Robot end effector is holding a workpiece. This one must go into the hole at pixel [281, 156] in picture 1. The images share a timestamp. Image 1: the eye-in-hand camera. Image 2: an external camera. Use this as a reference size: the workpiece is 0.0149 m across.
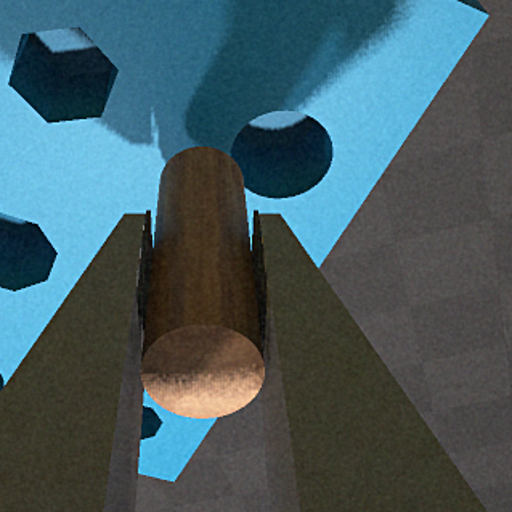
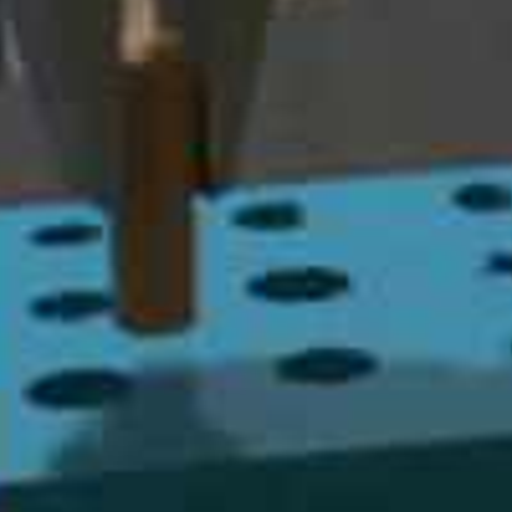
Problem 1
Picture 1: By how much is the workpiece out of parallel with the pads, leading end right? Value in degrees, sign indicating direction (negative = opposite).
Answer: 0
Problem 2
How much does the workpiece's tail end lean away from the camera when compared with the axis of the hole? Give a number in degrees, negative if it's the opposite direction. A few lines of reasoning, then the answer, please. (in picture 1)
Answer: Leading end at (201, 185)
30 mm back along its center line: (202, 283)
If it were straight, that would be at (202, 302)
The difference has a component of 18.3 px closer to the camera
At about 5.18 px/mm, that's 18.3 / 5.18 = 3.5 mm
Its tail end leans asin(3.5 / 30) = 7° that way, so its leading end points farther from the camera
Answer: -7
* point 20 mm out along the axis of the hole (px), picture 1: (292, 221)
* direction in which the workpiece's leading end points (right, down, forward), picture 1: [0.00, -0.52, 0.85]
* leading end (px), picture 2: (154, 318)
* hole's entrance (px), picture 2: (79, 388)
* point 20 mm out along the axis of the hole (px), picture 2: (68, 276)
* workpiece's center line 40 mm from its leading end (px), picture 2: (147, 97)
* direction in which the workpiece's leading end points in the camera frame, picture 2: [0.00, 0.87, 0.49]
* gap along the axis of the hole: 9.2 mm
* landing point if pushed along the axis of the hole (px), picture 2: (158, 368)
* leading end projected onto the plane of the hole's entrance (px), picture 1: (201, 157)
